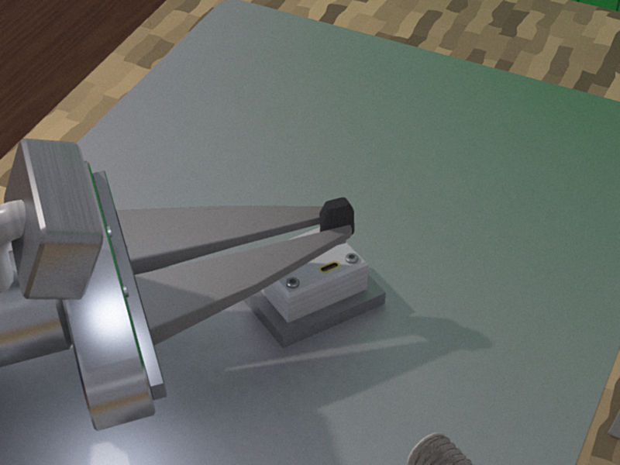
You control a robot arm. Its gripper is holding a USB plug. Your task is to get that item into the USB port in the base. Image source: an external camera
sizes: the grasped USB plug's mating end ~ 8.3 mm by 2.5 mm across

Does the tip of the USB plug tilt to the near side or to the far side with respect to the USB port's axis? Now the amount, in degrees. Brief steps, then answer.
If it were straight, the USB plug would be seen about 48° from end-on
It's seen about 41° from end-on
Its top leans 48 - 41 = 7° to the near side, so its tip points to the far side
Answer: far side, 7 degrees
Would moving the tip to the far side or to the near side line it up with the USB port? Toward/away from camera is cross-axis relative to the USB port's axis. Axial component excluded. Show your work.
Tip at [337, 243], USB port at [329, 267]
Gap along the axis ≈ 12.7 mm
Pushed straight in, it lands at [336, 264]
Its miss has a component of 2.9 px to the far side
Scale that way ≈ 1.52 px/mm
Offset = 2.9 / 1.52 = 1.9 mm
Answer: near side
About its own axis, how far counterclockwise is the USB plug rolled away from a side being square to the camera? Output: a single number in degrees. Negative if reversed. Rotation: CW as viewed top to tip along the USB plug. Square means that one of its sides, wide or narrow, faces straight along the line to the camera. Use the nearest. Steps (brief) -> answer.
Across its tip, its midline runs from [328, 245] to [346, 241]
Square to the camera, that would run from [328, 243] to [346, 243]
So it's rolled about 17° counterclockwise
Answer: 17
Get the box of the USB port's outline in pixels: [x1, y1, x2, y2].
[320, 262, 337, 271]
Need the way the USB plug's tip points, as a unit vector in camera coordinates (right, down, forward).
[0.03, 0.66, 0.75]
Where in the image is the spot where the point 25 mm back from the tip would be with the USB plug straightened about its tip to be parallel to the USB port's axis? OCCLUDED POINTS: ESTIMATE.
[340, 199]
